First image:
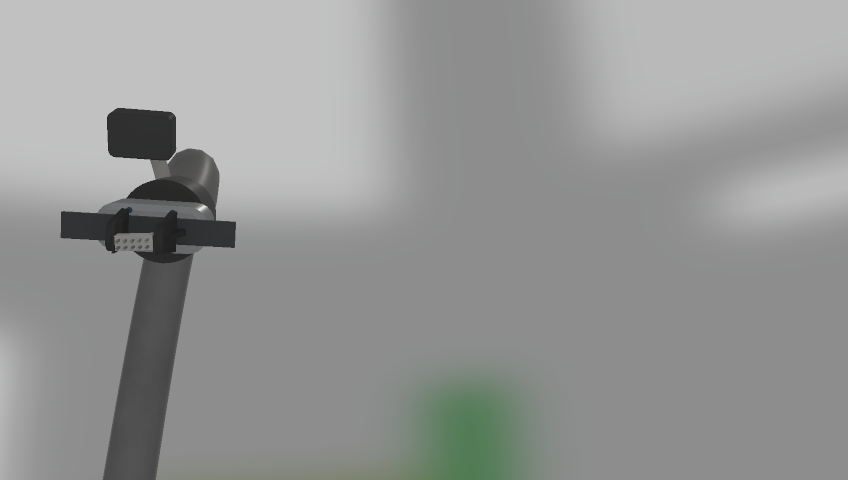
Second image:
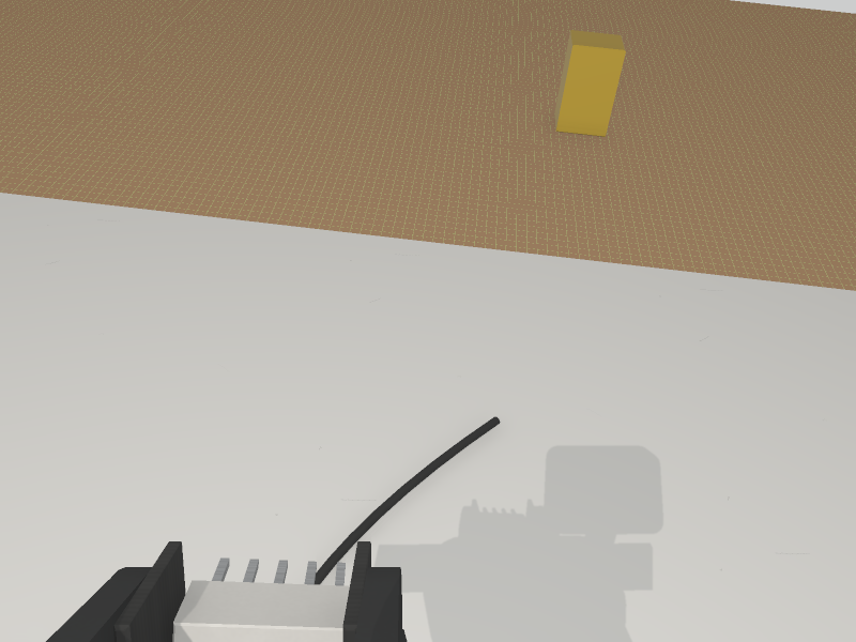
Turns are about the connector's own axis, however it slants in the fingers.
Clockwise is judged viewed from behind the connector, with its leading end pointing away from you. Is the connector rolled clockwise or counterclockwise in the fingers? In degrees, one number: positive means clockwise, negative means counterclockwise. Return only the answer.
4
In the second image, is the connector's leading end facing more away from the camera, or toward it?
away
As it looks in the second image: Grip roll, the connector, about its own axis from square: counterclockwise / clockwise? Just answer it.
clockwise
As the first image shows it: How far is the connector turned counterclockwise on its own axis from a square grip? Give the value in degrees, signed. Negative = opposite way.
4
